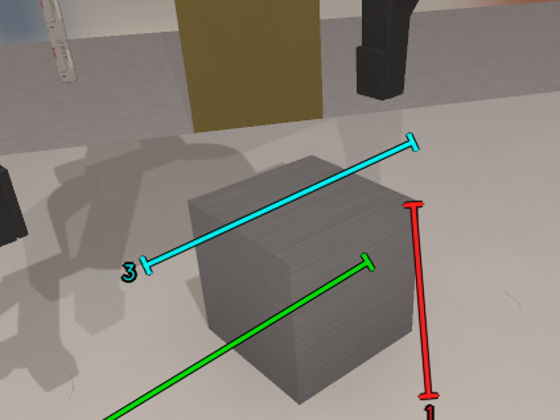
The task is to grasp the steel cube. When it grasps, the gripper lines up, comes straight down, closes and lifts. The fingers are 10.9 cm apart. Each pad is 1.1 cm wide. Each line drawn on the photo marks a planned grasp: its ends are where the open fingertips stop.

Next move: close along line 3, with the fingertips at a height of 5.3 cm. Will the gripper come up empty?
Yes.
